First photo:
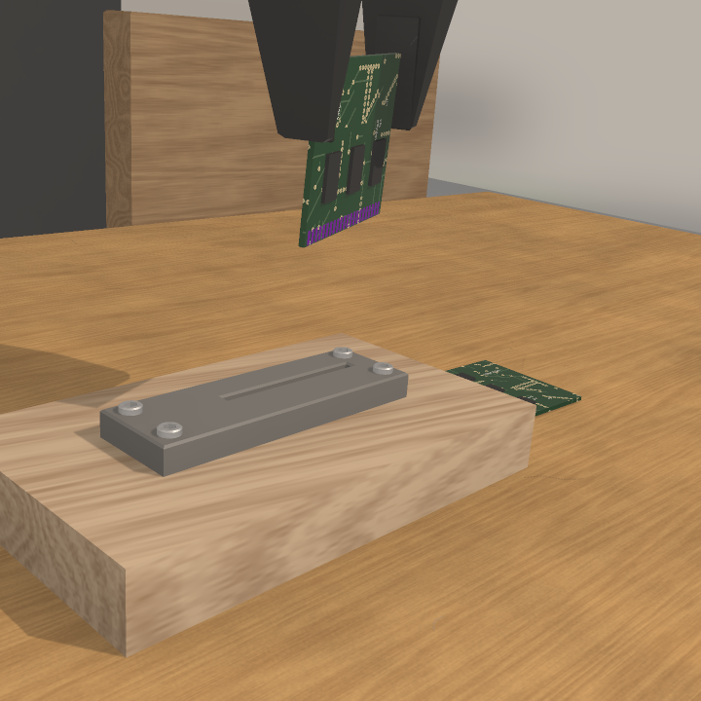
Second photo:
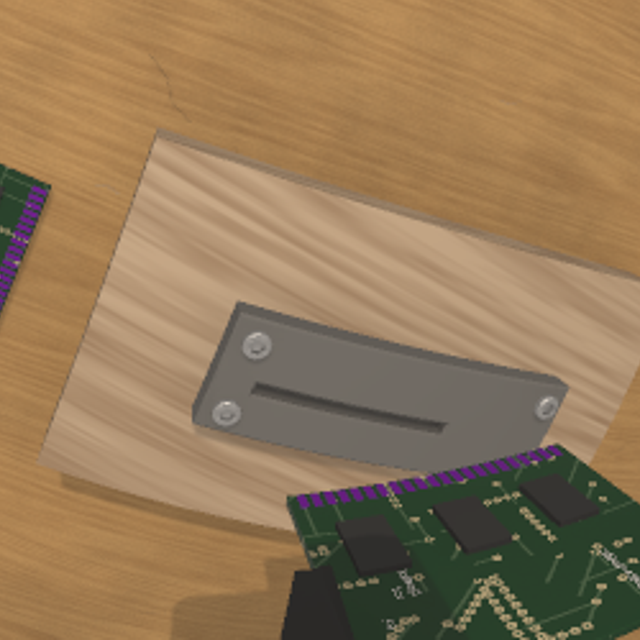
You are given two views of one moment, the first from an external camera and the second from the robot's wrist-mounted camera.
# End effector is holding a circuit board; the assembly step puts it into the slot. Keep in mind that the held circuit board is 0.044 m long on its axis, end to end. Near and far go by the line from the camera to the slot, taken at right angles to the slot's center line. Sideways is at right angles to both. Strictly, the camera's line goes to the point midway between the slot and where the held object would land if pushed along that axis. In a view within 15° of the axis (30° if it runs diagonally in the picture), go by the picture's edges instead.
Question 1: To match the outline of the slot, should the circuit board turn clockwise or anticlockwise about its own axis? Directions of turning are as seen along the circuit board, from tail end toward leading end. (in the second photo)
Clockwise

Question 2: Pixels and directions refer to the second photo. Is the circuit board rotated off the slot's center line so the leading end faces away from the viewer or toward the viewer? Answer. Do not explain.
Away

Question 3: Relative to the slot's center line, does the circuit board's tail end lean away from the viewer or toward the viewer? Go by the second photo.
Toward

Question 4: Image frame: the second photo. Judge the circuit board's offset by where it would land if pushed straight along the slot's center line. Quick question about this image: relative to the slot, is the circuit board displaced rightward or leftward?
It's displaced rightward.

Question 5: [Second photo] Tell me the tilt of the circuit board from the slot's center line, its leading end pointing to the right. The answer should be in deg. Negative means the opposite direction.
-4.2

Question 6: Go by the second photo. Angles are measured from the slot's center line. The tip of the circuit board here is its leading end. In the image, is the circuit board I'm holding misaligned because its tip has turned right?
No

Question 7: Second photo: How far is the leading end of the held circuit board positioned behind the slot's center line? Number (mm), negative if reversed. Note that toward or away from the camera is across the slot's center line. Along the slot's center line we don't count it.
-11

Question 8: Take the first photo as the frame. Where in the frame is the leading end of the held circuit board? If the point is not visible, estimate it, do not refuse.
(342, 229)

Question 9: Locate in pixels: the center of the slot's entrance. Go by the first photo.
(291, 379)

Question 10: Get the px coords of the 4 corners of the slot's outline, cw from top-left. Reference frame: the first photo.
(221, 396), (346, 362), (352, 365), (228, 399)

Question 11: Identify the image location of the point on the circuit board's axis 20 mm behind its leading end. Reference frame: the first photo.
(351, 153)

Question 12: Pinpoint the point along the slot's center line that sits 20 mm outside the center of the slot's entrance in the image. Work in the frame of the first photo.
(294, 312)

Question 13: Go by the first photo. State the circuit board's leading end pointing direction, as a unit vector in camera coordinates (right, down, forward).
[-0.12, 0.92, 0.39]

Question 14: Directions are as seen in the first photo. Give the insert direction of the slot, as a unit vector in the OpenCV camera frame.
[-0.07, 0.94, 0.32]

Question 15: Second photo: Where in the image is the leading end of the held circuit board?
(432, 477)

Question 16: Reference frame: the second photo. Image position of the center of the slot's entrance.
(354, 413)

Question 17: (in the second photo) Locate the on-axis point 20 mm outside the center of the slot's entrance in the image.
(379, 461)

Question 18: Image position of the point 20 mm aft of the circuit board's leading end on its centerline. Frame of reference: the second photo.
(488, 544)

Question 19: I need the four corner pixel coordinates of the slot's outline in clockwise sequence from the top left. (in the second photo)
(257, 384), (447, 425), (441, 435), (252, 395)

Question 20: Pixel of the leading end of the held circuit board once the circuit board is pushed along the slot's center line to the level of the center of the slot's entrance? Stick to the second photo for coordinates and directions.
(359, 362)

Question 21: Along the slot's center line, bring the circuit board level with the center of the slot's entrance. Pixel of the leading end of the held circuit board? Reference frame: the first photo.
(331, 389)

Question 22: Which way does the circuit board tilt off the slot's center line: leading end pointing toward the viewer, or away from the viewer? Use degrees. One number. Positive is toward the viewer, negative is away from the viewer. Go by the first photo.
-4.1

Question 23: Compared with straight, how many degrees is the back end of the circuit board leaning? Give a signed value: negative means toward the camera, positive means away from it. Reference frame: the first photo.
-4.1°
